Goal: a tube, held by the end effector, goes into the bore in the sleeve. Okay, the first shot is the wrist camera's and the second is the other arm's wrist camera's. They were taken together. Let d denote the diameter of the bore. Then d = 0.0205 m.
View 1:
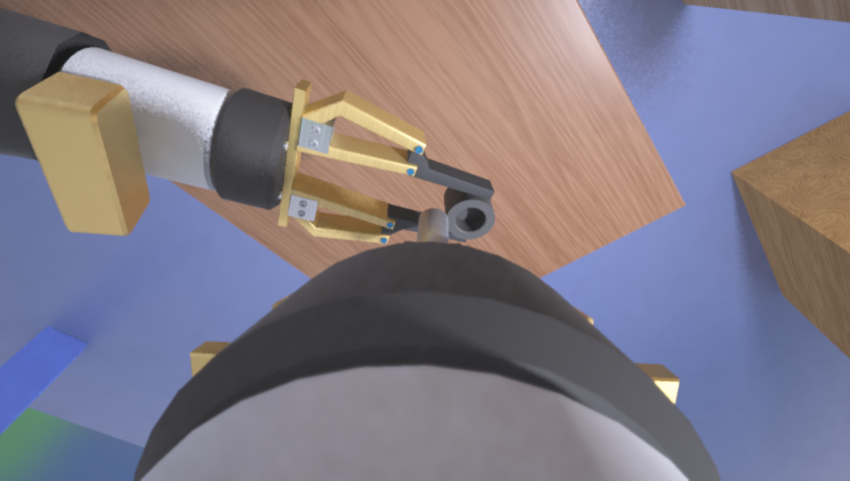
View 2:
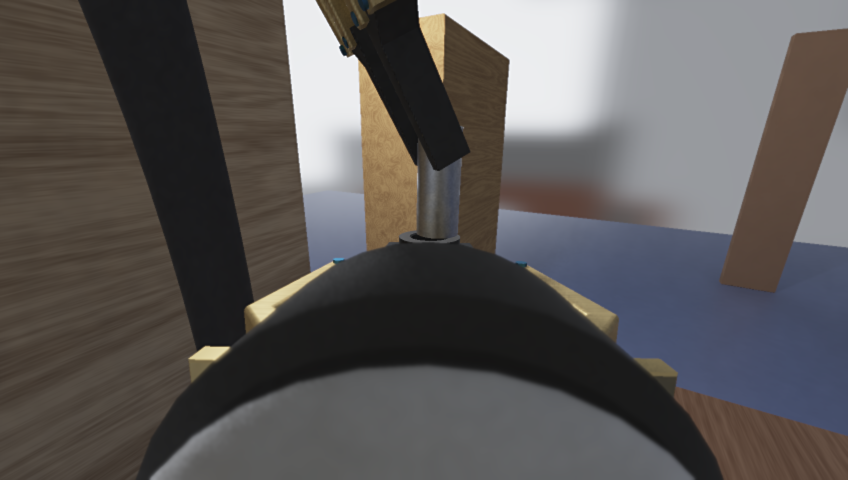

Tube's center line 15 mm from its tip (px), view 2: (438, 201)
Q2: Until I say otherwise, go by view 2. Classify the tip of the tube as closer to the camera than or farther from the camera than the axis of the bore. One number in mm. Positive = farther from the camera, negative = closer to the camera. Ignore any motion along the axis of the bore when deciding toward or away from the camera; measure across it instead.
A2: -26.1
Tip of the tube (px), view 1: (433, 220)
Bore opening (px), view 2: (429, 236)
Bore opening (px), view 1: (470, 220)
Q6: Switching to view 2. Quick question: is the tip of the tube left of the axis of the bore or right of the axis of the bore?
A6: Right
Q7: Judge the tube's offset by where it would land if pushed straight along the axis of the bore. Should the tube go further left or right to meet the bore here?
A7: left
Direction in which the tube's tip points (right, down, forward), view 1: [0.05, -0.63, 0.78]
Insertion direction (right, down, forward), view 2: [-0.01, 0.97, 0.23]
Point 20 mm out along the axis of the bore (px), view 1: (473, 239)
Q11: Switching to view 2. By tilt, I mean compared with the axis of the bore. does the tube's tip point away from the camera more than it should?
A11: yes
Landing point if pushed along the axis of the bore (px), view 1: (433, 213)
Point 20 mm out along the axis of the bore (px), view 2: (430, 199)
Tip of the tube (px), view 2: (436, 232)
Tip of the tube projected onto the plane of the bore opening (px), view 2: (436, 248)
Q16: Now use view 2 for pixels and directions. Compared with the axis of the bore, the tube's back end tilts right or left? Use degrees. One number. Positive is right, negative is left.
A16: 1
